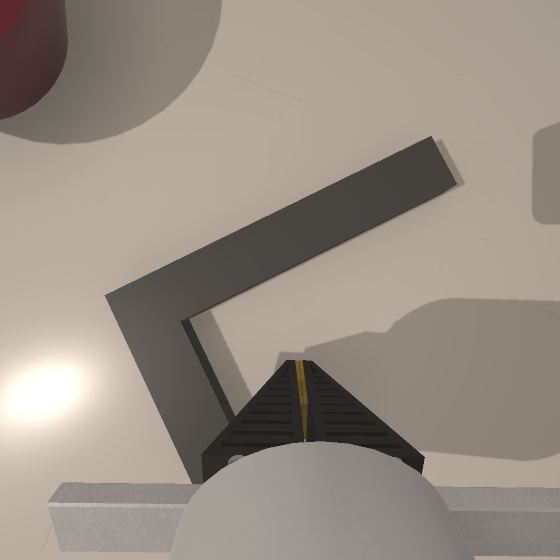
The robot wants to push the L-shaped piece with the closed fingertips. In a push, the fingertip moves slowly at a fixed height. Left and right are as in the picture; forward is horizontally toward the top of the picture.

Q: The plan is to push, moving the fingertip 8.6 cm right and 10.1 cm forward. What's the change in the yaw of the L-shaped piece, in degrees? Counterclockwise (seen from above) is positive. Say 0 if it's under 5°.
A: 0
